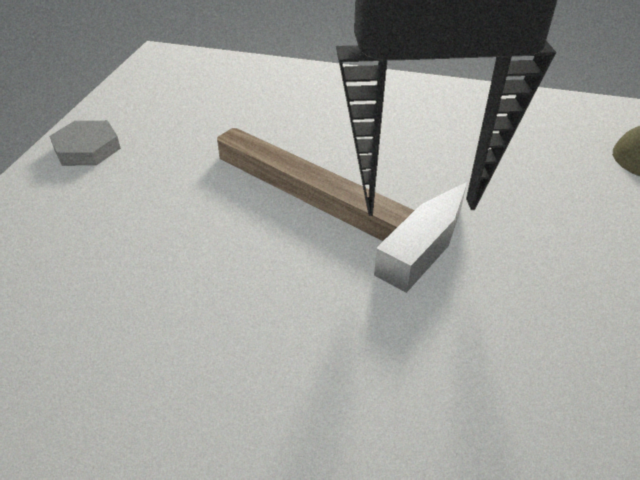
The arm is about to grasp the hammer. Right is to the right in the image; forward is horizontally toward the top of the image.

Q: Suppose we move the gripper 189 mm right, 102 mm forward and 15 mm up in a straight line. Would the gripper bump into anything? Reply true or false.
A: false
